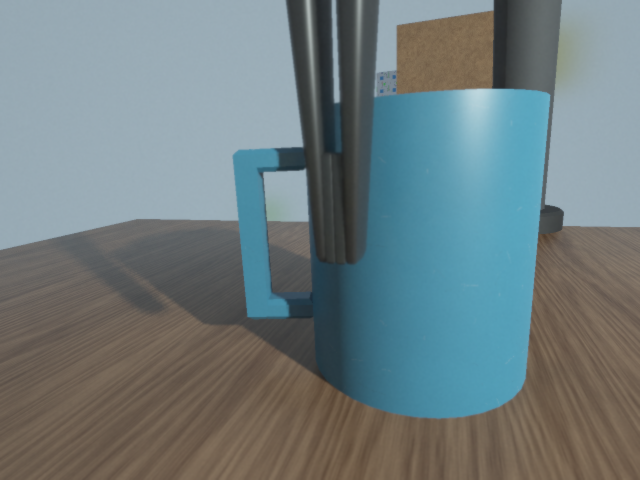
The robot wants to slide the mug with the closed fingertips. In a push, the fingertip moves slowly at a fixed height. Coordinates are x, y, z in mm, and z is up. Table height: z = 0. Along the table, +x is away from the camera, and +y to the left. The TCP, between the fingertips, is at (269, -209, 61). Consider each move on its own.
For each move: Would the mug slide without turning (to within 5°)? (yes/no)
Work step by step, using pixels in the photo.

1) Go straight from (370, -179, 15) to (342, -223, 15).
Center of mass: (400, 256)
Path: (277, 293) to (364, 311)
Looking along the push, its line passes 1 mm left of the center of mass.
That leaves almost no lever to turn it.
Answer: yes

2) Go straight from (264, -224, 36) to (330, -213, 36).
Center of mass: (400, 256)
Path: (404, 360) to (342, 276)
Looking along the push, its line passes 24 mm left of the center of mass.
Pushing on the left turns it clockwise.
Answer: no

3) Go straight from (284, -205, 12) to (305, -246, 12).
Center of mass: (400, 256)
Path: (328, 398) to (440, 357)
Looking along the push, its line passes 28 mm right of the center of mass.
Pushing on the right turns it counterclockwise.
Answer: no

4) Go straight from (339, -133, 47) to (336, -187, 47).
Center of mass: (400, 256)
Path: (156, 253) to (281, 249)
Looking along the push, its line passes 2 mm left of the center of mass.
That leaves almost no lever to turn it.
Answer: yes

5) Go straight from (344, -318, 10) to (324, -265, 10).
Center of mass: (400, 256)
Path: (568, 311) to (471, 336)
Looking along the push, its line passes 17 mm left of the center of mass.
Pushing on the left turns it clockwise.
Answer: no

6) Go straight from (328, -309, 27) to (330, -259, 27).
Center of mass: (400, 256)
Path: (577, 290) to (452, 292)
The line of the push goes through the center of mass.
That leaves almost no lever to turn it.
Answer: yes
